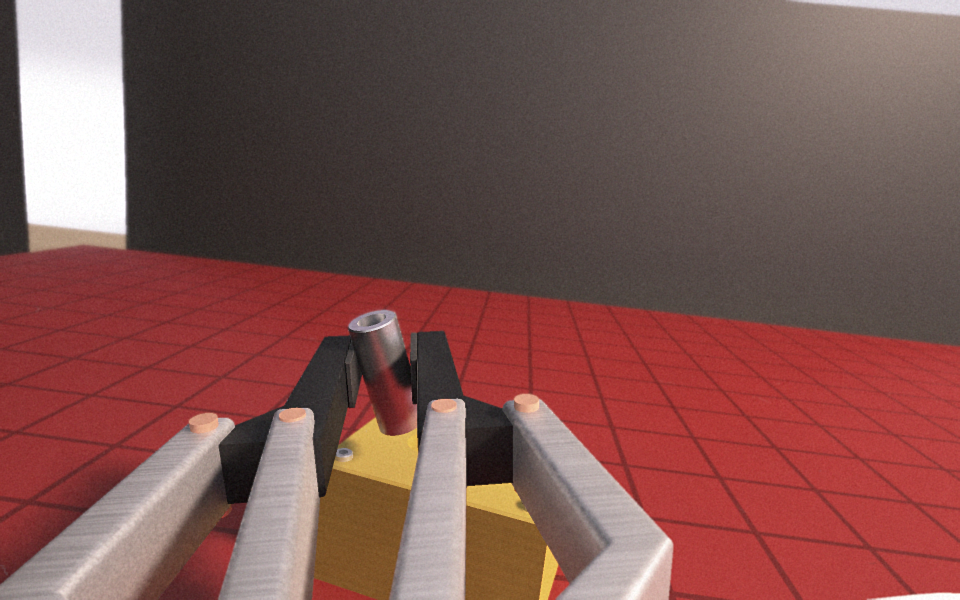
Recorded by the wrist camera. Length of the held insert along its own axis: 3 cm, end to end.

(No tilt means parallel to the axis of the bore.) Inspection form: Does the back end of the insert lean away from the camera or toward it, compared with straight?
The back end leans 9° toward the camera.

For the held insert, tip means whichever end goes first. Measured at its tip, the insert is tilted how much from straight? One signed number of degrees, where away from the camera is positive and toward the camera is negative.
+9°

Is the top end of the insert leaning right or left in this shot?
Left.

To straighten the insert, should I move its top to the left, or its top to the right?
Top to the right

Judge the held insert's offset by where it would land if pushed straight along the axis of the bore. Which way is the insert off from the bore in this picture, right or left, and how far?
Left, 8.4 mm

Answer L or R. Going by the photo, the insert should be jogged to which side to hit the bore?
R

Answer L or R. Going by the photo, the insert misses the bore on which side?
L

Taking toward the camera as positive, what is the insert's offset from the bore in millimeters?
16.0 mm
